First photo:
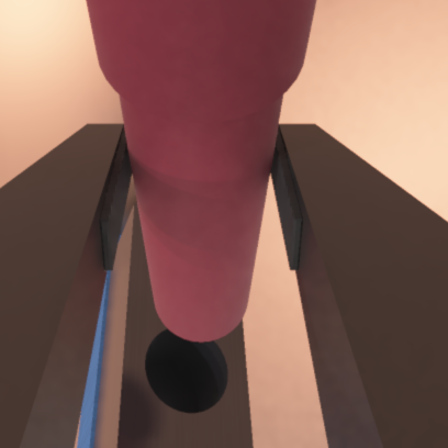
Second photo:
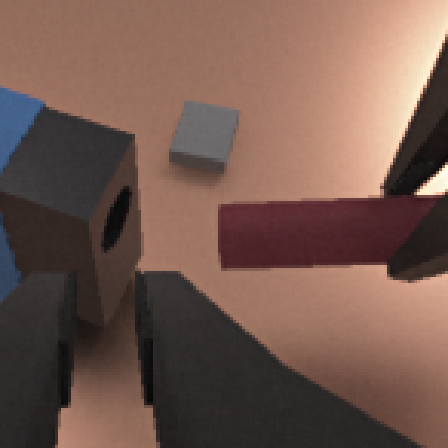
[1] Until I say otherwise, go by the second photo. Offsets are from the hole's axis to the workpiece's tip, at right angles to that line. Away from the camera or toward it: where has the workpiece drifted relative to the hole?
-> Away from it
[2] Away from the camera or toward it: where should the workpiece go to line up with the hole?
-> Toward it
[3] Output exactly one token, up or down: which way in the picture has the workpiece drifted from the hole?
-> up
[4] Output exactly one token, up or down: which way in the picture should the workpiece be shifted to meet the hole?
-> down
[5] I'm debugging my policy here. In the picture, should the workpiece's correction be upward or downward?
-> Downward
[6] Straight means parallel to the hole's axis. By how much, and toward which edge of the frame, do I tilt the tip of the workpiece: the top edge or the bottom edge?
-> 21° toward the top edge
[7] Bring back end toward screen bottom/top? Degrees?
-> Toward screen bottom, 21°
